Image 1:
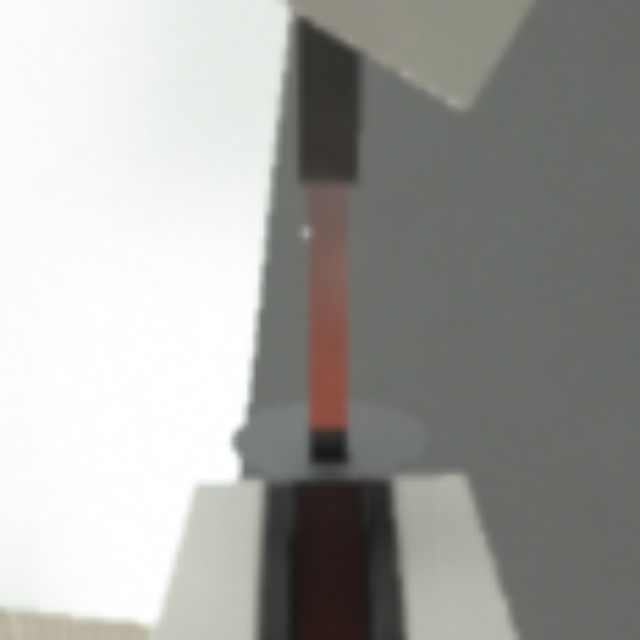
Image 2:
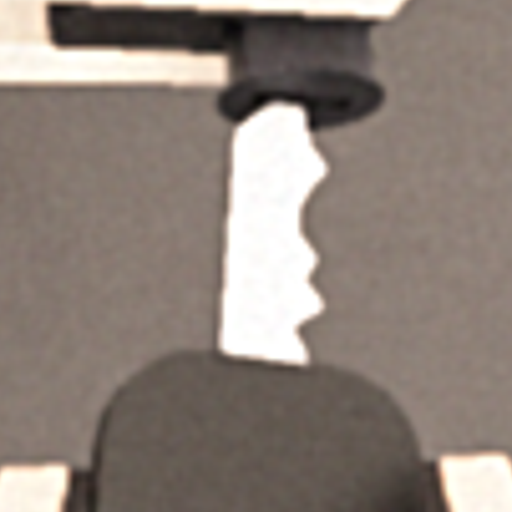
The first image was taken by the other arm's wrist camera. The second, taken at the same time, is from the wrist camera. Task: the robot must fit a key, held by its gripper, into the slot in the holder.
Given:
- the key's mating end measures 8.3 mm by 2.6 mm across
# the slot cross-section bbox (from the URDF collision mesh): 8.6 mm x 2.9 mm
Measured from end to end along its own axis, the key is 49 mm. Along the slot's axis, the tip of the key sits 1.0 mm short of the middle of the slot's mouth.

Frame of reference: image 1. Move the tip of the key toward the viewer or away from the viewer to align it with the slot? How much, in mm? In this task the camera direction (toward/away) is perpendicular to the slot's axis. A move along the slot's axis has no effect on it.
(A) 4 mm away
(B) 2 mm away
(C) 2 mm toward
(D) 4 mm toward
B
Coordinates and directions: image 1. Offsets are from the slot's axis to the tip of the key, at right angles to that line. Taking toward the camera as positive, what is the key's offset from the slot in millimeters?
2 mm
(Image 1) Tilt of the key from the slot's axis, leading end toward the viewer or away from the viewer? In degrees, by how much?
away, 6.2°
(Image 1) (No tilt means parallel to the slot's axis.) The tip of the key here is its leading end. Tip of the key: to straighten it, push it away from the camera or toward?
Toward
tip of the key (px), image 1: (326, 435)
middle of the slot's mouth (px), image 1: (328, 439)
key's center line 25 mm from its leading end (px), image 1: (327, 95)
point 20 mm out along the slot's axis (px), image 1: (322, 165)
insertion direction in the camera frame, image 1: [0.00, 0.90, 0.43]
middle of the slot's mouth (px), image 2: (300, 101)
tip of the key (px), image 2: (283, 110)
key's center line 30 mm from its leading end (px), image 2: (261, 462)
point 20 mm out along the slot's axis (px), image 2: (313, 332)
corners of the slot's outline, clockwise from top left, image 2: (256, 90), (354, 98), (343, 110), (246, 103)
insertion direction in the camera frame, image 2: [-0.05, -0.99, 0.16]
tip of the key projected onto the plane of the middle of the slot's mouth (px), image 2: (282, 99)
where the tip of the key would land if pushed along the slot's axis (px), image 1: (327, 448)
